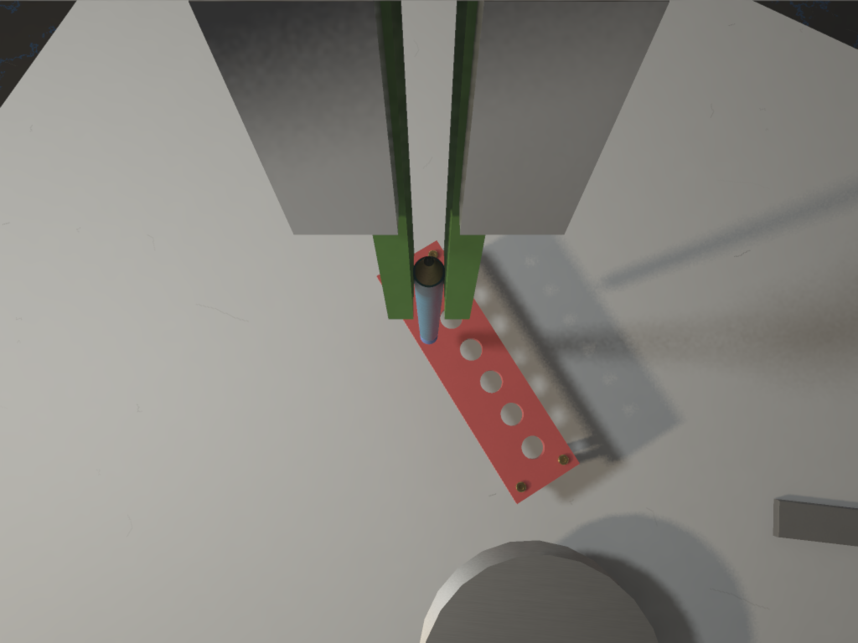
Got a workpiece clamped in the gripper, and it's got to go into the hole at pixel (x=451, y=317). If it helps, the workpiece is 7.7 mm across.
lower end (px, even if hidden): [429, 335]
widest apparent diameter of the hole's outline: 22 px
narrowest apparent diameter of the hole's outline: 22 px
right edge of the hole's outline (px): [462, 317]
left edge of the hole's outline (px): [440, 317]
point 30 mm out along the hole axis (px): [454, 306]
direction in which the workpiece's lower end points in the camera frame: [0.00, 0.16, 0.99]

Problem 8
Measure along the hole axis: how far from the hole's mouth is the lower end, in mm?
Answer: Hard to tell from nearly end-on: about 12 to 40 mm. A look from the side would settle it.
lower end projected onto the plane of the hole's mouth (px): [429, 340]

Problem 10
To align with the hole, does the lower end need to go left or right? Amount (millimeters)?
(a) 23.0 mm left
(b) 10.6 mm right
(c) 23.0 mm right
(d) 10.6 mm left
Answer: b

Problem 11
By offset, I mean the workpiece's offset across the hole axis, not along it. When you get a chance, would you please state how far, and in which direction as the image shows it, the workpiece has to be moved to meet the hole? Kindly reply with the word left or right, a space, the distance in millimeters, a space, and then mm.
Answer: right 10.6 mm

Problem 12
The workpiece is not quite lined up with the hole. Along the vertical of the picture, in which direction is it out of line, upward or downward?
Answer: Downward

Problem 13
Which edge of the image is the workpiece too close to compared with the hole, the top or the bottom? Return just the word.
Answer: bottom

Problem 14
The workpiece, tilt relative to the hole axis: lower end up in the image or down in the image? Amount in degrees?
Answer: 0.0°
